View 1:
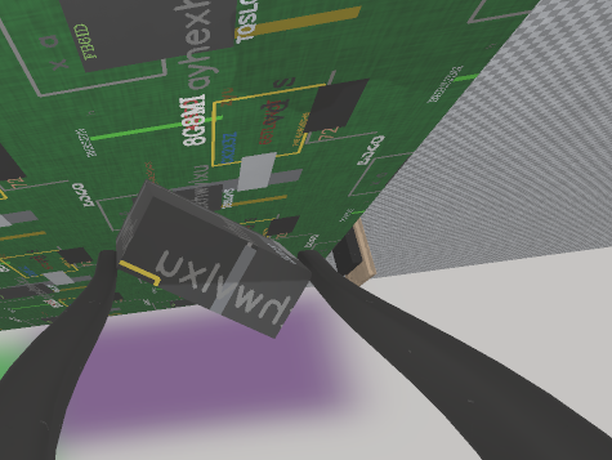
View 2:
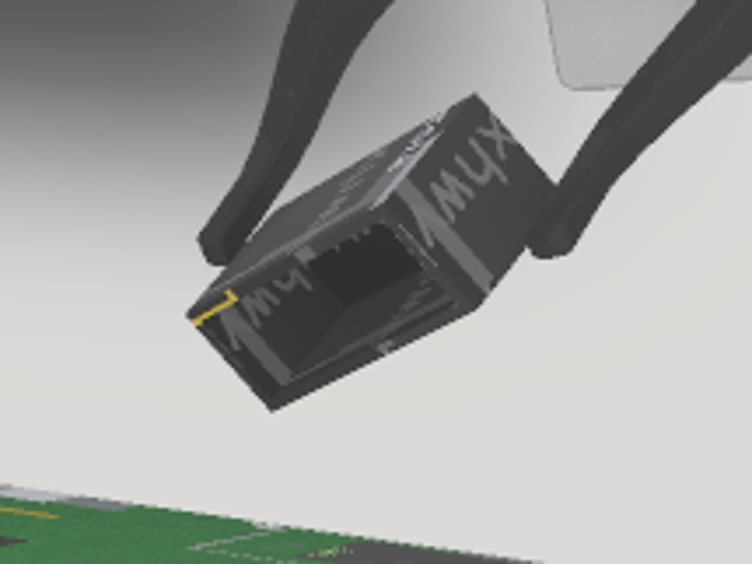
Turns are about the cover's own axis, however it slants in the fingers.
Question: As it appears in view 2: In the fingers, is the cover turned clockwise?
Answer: No

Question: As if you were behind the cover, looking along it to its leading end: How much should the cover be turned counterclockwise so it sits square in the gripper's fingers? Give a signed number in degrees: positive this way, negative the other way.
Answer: 26
